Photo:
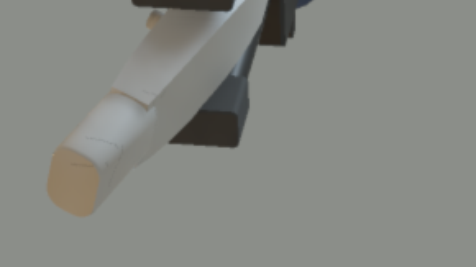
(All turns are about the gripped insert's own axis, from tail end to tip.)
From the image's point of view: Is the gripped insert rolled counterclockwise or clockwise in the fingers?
clockwise

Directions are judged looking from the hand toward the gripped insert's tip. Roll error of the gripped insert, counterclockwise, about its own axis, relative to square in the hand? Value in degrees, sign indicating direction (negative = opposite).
16

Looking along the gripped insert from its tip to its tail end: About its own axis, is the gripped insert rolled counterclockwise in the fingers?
no
